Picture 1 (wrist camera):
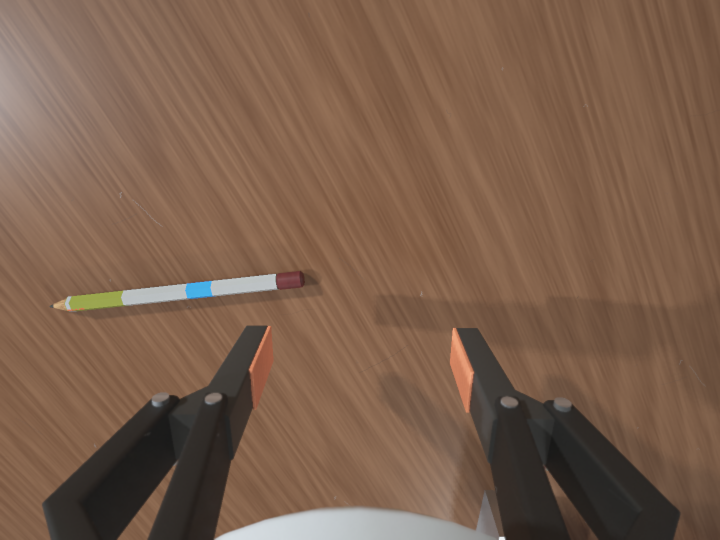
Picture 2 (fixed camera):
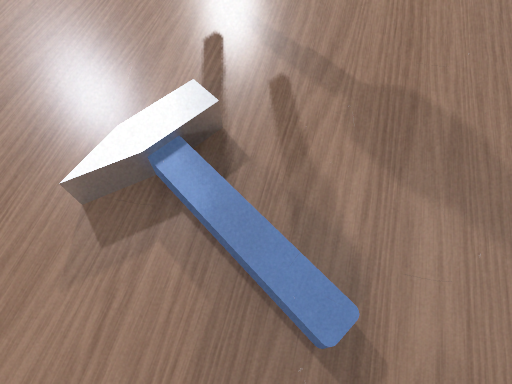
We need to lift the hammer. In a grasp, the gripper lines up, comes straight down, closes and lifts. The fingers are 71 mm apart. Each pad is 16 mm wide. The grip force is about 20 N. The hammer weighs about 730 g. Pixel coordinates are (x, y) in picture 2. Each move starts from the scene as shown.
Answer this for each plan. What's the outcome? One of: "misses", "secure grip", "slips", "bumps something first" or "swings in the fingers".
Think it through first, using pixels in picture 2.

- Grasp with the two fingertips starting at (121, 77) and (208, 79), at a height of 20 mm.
Way in: clear.
Between the pads: nothing. They close 4 mm to the side of it.
Answer: misses

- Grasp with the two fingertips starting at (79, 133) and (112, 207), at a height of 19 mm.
Way in: clear.
The fingers overlap it by 12 mm from their tips.
Width at the pads: 17 mm
Once gripped, the pads press on it about 15° from head-on.
Weight: about 730 g
Center of mass: (164, 143), 50 mm horizontally from the middle of where it's gripped
That's more twist than the pads can resist.
Answer: swings in the fingers
